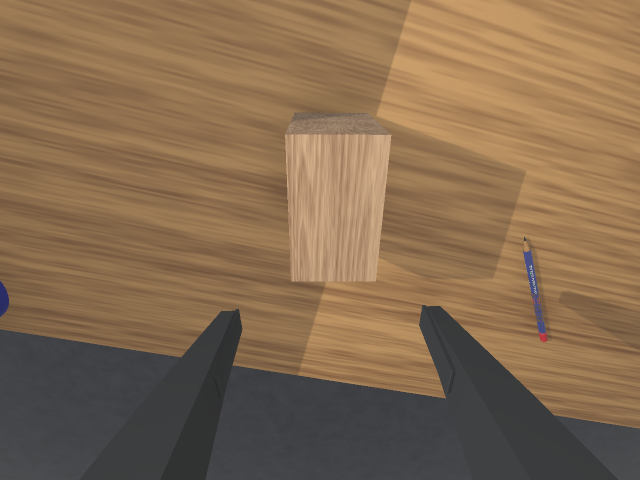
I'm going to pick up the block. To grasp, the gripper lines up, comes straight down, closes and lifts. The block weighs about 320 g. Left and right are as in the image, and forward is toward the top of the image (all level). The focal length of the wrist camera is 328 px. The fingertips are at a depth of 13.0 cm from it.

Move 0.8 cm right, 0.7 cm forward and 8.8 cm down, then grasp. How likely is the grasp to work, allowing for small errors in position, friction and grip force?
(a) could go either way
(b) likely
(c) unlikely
a

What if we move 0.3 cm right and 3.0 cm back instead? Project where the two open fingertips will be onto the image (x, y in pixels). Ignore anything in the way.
[255, 372] and [417, 368]

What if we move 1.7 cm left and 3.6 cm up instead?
[157, 402] and [396, 397]
